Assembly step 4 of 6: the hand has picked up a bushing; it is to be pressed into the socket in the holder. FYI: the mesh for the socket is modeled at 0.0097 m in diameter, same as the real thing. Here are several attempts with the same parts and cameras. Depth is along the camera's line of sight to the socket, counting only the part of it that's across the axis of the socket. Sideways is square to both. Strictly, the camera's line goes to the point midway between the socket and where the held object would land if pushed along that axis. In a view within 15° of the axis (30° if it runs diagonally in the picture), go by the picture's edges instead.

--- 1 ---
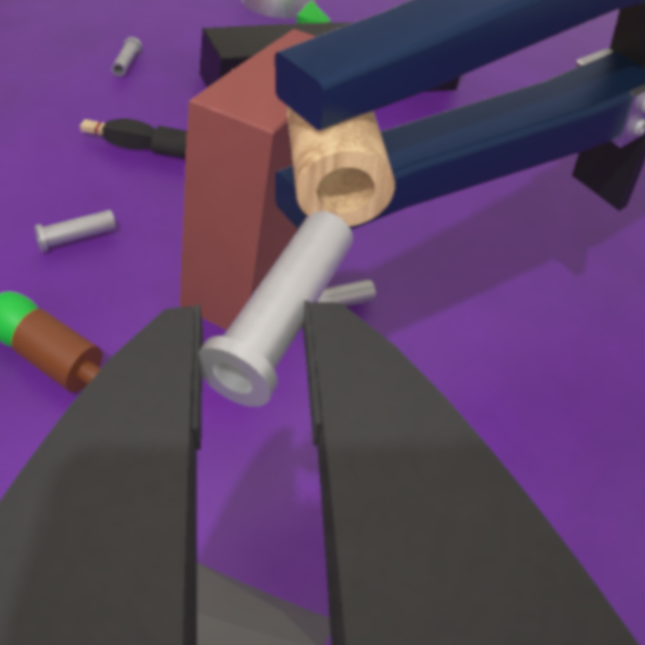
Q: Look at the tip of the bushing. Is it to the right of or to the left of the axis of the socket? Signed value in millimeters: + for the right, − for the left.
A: -3.8

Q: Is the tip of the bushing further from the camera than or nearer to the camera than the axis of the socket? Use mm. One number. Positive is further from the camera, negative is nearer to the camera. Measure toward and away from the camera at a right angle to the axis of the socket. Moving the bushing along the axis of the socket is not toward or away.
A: -3.2

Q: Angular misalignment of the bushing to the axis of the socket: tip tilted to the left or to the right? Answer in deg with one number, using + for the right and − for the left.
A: 29

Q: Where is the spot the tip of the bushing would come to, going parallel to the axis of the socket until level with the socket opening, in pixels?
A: (320, 179)

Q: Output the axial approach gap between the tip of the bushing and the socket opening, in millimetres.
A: 12.5 mm

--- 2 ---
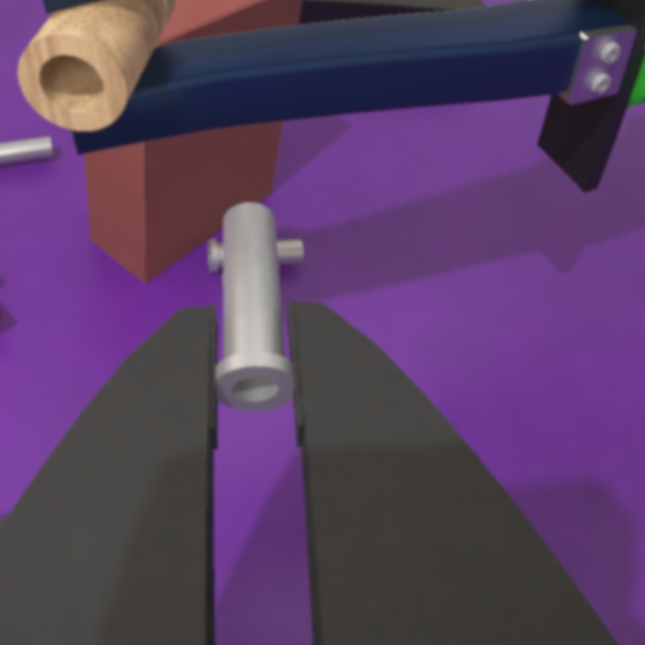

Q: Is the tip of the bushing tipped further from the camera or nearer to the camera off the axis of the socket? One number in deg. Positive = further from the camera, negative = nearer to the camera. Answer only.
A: 4

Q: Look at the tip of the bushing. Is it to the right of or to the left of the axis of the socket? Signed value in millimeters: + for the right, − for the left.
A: 31.0

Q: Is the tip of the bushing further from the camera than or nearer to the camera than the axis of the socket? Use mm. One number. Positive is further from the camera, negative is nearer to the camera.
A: 10.9

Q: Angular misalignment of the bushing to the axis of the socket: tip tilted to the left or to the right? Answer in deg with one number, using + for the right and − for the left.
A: -9

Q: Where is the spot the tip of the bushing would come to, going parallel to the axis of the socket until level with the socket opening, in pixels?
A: (250, 214)

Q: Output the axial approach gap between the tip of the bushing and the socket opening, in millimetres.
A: 1.7 mm
